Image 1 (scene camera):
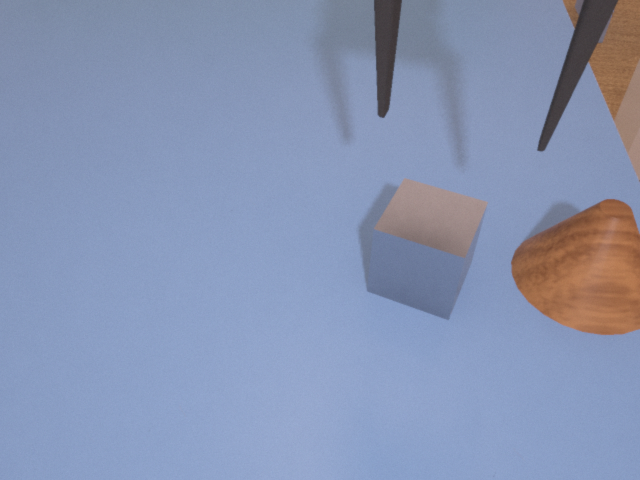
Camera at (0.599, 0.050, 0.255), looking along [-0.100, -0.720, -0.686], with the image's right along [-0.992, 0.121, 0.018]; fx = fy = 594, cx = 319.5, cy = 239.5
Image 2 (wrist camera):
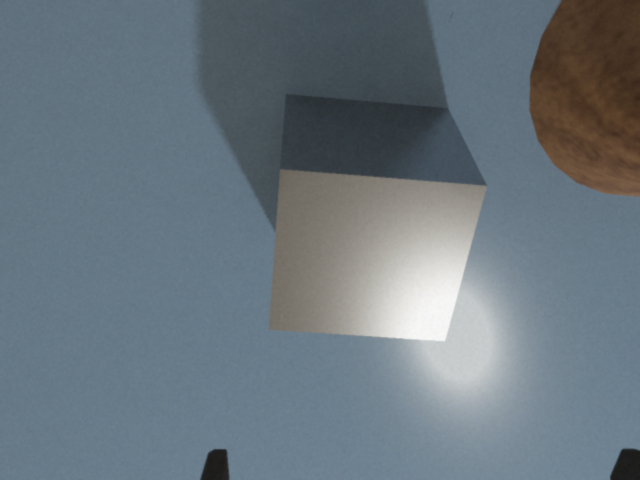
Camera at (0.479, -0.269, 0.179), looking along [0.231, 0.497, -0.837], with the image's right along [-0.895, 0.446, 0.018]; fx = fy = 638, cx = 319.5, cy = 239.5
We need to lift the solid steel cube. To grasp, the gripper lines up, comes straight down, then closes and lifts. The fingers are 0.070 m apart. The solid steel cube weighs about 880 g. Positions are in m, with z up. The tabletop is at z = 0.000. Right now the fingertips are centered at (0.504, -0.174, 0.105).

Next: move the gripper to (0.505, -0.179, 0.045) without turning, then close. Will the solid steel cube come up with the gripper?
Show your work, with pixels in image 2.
Open fingertips: (236, 253) and (510, 255)
Their height above the table: 0.045 m
Way in: clear.
The fingers overlap it by 0.003 m from their tips.
Width at the pads: 0.048 m
Once gripped, the pads press on it about 5° from head-on.
Weight: about 880 g
Center of mass: (362, 213), 0.001 m horizontally from the middle of where it's gripped
The pads can hold that.
Answer: Yes.

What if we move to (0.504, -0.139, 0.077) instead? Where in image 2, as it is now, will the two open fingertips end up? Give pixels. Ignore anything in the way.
(314, 446) and (598, 446)
